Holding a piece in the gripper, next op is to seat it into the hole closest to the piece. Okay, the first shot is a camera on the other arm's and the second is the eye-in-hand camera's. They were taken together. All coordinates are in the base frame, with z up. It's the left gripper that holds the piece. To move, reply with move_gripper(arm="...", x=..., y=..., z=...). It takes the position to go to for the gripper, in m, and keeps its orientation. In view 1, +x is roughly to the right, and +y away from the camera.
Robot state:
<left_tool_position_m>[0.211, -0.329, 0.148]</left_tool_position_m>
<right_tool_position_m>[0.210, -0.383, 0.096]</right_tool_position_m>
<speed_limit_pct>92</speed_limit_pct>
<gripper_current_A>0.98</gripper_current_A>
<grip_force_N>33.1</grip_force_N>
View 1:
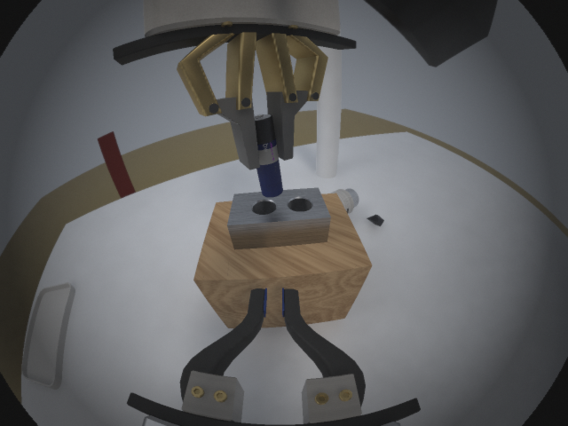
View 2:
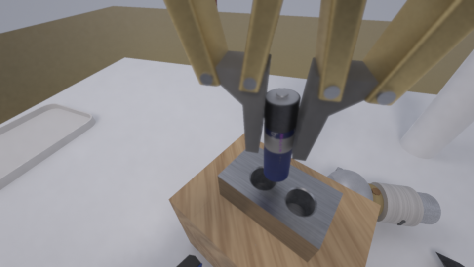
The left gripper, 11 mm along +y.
move_gripper(arm="left", x=0.211, y=-0.318, z=0.148)

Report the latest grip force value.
33.1 N
